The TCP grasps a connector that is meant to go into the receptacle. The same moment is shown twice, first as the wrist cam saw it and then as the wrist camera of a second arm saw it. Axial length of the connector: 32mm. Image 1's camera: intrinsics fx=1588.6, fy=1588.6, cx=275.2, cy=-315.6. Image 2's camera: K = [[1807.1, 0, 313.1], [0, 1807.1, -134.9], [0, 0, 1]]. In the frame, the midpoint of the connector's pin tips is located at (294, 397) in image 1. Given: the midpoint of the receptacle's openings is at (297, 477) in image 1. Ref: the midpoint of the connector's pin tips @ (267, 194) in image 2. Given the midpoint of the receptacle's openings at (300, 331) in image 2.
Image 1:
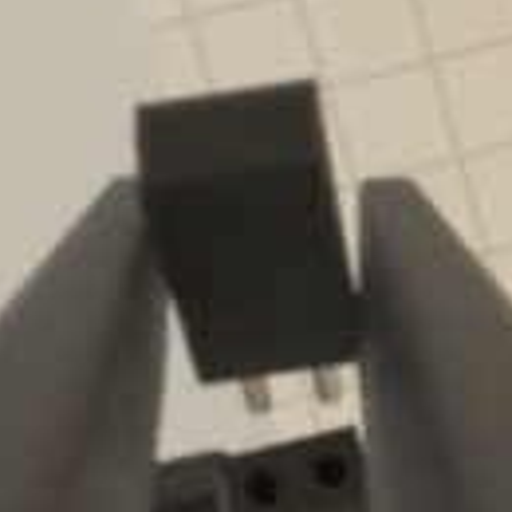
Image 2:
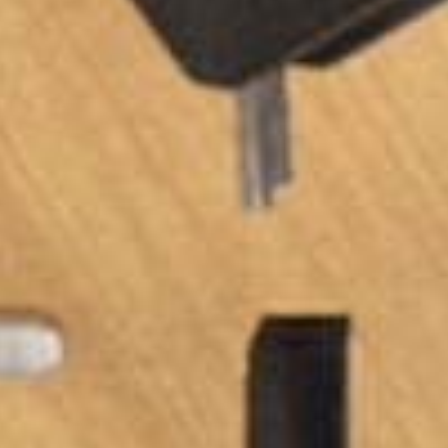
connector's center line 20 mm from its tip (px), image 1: (255, 243)
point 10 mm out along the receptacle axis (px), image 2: (301, 167)
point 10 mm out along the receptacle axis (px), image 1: (299, 415)
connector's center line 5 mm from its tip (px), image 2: (262, 114)
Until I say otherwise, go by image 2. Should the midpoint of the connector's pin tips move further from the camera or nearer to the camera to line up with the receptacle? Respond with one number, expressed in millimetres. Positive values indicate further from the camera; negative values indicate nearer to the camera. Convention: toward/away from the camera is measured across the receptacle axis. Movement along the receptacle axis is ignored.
0
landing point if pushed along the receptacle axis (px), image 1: (292, 448)
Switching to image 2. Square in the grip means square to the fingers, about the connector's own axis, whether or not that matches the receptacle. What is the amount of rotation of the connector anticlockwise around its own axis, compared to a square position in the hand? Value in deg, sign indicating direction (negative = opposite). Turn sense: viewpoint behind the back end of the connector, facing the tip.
5.1
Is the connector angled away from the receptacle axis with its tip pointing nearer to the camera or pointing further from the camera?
further
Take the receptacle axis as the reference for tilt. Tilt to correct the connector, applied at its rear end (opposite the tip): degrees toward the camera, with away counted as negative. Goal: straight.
-7.1°
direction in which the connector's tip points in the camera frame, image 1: [0.13, 0.77, 0.62]
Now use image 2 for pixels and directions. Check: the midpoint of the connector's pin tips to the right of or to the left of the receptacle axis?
left
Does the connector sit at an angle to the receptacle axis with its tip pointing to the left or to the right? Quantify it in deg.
4.1 degrees right
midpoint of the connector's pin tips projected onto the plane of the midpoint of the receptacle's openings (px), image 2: (266, 330)
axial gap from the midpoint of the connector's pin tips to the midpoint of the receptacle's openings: 8 mm
